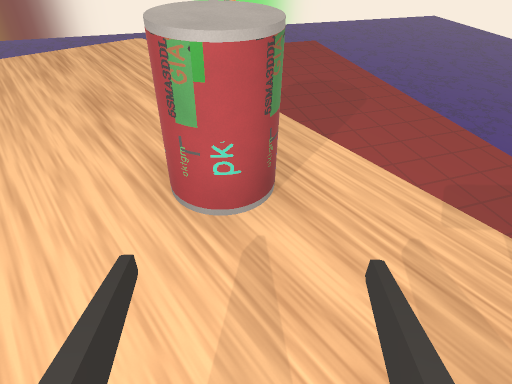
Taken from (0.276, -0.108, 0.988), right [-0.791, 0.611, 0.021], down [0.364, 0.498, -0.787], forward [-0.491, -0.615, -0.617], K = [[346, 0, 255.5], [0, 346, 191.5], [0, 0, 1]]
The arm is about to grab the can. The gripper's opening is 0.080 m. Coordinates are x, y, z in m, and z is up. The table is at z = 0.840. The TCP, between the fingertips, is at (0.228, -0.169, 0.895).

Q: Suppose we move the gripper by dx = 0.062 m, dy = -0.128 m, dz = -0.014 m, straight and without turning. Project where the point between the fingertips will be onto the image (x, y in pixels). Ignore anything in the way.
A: (2, 182)

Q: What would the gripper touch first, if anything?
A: Nothing

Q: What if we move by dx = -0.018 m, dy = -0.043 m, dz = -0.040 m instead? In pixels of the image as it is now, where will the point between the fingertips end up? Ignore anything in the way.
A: (228, 246)

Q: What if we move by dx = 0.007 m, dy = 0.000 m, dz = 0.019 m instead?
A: (233, 234)
